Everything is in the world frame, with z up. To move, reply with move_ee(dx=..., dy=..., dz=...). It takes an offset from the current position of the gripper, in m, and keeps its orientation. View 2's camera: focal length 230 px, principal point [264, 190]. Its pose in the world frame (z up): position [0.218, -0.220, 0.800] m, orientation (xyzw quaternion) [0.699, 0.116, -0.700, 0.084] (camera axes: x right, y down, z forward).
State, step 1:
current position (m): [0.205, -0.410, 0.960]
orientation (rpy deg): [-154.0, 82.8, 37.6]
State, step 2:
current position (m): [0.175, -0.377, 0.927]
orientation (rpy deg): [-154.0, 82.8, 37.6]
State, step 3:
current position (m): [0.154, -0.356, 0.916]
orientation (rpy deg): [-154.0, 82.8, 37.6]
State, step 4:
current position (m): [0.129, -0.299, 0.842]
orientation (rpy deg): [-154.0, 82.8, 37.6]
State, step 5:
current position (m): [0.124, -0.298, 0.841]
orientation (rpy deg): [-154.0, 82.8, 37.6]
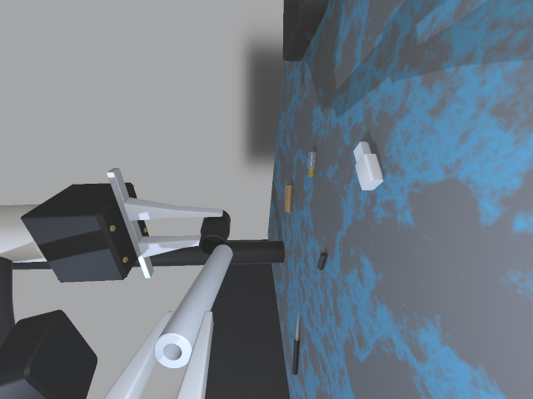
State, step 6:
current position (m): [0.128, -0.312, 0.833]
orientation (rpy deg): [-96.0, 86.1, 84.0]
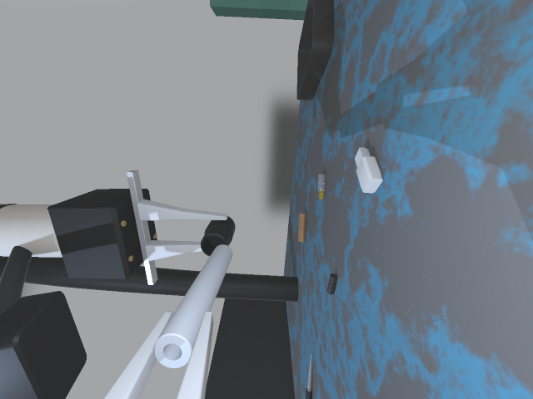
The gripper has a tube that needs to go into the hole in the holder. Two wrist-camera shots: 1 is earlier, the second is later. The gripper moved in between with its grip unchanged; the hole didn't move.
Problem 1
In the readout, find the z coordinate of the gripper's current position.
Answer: 0.833 m
